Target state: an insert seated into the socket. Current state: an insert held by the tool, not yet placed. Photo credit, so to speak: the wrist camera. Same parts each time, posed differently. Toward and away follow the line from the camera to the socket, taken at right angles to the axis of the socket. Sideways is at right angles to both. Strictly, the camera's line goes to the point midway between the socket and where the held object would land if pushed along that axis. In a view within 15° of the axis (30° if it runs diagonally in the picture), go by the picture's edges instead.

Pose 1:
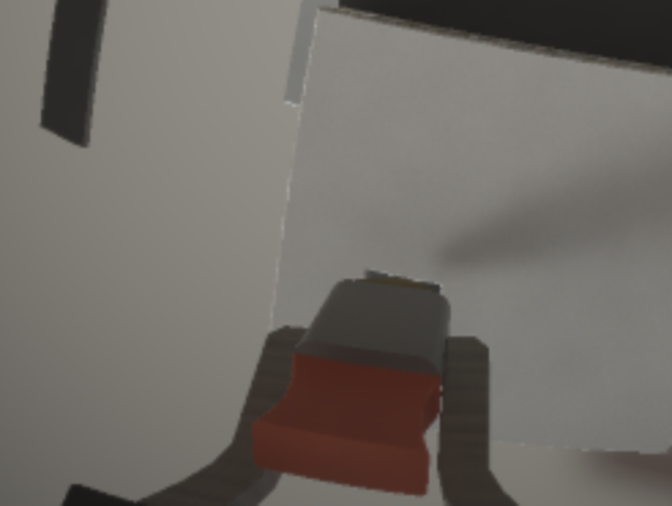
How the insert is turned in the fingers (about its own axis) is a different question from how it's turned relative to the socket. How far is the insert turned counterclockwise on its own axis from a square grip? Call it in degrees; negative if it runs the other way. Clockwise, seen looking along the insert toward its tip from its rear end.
-6
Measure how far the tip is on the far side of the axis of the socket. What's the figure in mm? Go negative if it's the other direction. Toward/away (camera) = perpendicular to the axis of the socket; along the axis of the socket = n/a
-4.2
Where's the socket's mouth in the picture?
(400, 298)

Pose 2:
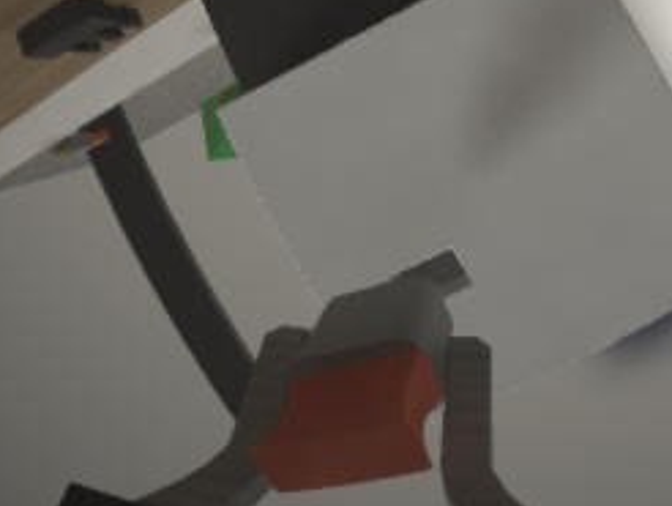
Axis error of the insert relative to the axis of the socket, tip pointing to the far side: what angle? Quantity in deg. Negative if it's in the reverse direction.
-3
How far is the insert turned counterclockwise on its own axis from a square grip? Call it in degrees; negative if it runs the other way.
20
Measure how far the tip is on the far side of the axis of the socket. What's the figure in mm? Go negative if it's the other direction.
-2.7
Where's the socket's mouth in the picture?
(431, 280)
